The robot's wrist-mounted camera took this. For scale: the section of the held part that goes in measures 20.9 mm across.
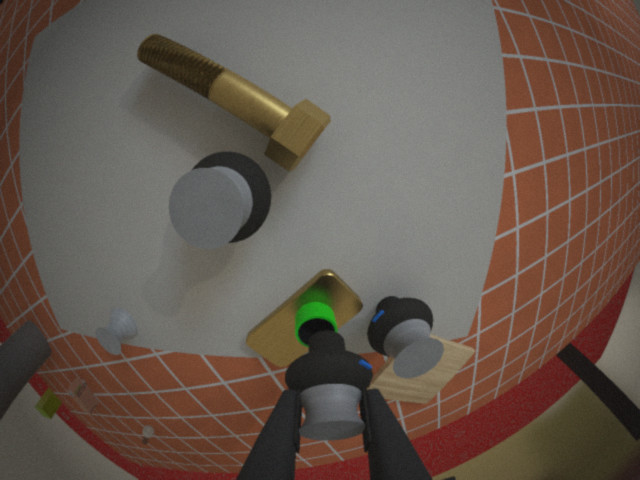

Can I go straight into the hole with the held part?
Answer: No. Swing the held part's tail end 4° right and 10° closer to the camera, pivoting on its leading end. Shift the held part 5 mm left. Then guide it straight in.
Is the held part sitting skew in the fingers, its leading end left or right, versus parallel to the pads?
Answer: left
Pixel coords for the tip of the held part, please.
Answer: (326, 341)
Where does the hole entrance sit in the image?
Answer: (316, 333)
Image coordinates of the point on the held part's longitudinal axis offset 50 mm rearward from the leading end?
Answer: (331, 421)
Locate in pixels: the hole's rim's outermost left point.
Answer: (299, 335)
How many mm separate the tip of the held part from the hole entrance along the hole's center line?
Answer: 9 mm
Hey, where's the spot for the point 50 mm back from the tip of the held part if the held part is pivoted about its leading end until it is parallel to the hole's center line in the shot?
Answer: (338, 412)
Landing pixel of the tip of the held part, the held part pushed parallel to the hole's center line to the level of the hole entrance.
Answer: (324, 332)
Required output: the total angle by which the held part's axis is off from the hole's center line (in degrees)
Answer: 11°
